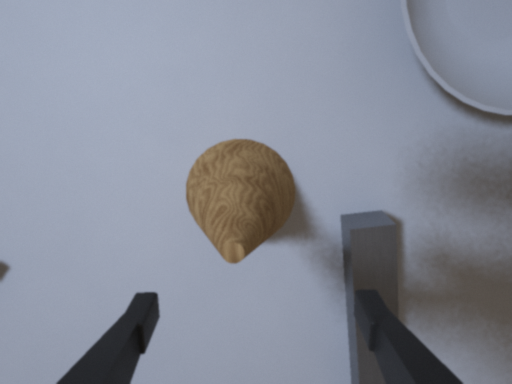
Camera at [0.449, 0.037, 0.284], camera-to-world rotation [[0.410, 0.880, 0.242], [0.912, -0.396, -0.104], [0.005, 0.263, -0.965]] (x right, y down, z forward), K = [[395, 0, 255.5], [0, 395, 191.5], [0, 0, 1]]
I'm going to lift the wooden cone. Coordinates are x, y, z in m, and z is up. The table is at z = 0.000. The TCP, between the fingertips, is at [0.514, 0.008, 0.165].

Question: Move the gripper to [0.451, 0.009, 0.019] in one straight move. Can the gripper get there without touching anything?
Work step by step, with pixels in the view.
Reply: Path of the gripper's tip: [256, 303] to [216, 106]
Height above the table: 0.165 m to 0.019 m
Nothing is in the way.
Answer: Yes

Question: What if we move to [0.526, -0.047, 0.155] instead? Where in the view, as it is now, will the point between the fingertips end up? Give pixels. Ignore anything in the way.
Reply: [138, 366]

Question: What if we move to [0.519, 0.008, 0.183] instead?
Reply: [263, 347]

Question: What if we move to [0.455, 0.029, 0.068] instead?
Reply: [245, 101]

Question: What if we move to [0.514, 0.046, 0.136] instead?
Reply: [342, 230]

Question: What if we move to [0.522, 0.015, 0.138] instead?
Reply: [278, 276]

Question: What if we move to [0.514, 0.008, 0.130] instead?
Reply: [256, 259]

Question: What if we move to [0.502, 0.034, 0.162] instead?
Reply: [310, 240]

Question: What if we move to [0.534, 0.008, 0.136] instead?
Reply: [275, 304]
